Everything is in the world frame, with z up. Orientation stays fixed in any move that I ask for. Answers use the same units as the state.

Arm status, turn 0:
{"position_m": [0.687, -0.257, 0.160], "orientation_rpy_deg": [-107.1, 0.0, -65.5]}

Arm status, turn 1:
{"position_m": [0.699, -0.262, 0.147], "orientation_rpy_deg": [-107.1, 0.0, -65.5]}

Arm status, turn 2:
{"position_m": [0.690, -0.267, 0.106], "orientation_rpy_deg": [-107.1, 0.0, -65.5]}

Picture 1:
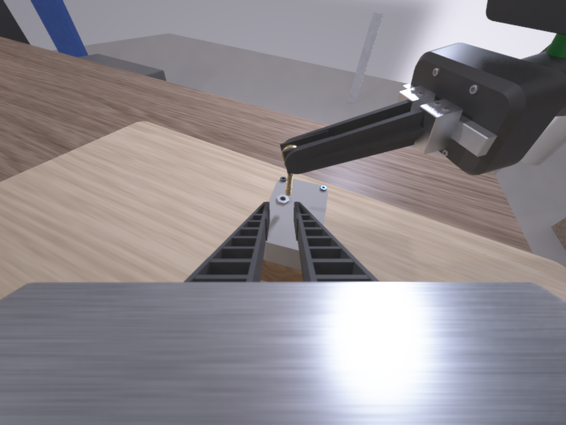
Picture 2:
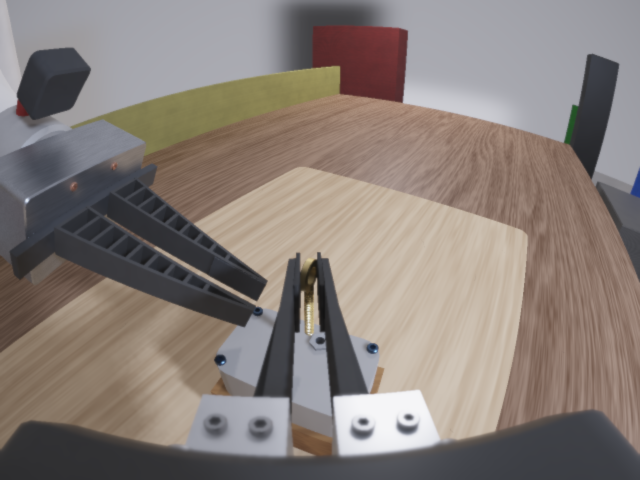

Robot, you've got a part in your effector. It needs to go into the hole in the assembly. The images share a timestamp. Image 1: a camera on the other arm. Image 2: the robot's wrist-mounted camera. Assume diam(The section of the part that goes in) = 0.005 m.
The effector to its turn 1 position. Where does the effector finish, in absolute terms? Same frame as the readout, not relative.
[0.699, -0.262, 0.147]

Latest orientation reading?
[-107.1, 0.0, -65.5]

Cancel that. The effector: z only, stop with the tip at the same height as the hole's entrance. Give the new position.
[0.690, -0.267, 0.096]
